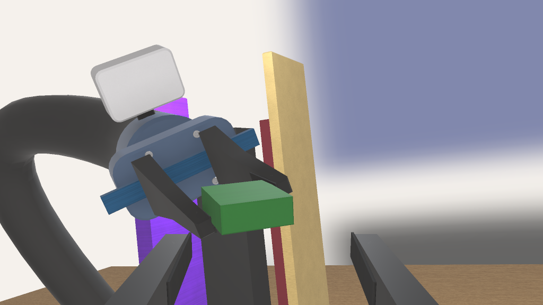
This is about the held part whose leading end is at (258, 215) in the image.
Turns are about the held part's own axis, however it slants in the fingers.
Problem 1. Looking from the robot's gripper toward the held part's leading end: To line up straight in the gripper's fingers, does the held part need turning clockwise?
Yes
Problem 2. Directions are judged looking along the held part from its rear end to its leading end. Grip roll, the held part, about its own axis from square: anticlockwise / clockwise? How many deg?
Anticlockwise, 18.5°
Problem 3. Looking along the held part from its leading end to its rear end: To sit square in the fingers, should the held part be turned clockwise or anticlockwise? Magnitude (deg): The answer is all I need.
Anticlockwise, 18.5°
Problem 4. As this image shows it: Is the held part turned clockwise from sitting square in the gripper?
Yes
